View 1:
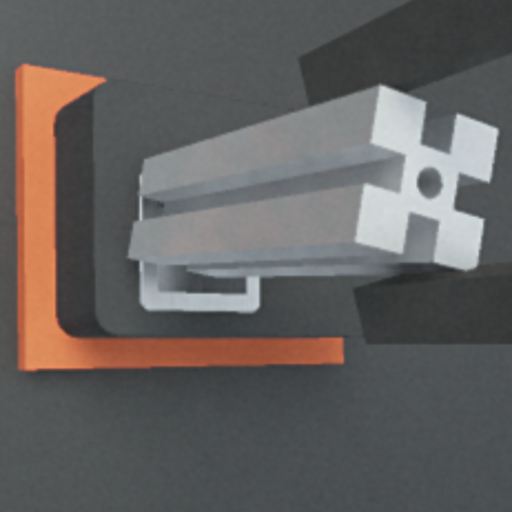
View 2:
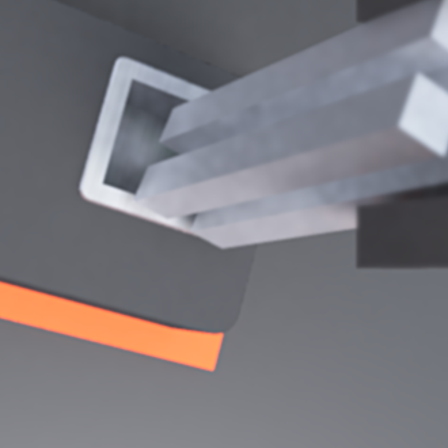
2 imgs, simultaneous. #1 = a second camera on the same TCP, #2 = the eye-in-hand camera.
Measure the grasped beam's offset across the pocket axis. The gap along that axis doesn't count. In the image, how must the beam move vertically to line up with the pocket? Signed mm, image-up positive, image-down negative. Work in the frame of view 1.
-6 mm
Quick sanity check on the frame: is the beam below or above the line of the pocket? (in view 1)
Above
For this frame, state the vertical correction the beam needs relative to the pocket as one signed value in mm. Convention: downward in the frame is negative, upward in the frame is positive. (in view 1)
-6 mm
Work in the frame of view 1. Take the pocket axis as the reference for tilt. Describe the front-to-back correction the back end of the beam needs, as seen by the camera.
Leaning away from the camera
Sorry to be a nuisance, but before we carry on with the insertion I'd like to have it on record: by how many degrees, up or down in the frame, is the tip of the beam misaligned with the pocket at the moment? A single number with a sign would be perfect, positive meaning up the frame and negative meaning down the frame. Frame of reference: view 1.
+2.7°
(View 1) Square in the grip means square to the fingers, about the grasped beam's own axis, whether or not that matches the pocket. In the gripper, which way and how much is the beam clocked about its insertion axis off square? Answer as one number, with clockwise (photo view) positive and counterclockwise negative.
25.0°
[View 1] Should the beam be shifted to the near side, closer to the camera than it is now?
No
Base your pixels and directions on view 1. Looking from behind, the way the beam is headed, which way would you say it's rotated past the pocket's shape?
Clockwise.
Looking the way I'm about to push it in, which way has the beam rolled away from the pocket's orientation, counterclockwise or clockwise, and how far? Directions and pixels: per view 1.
Clockwise, 8.9°.
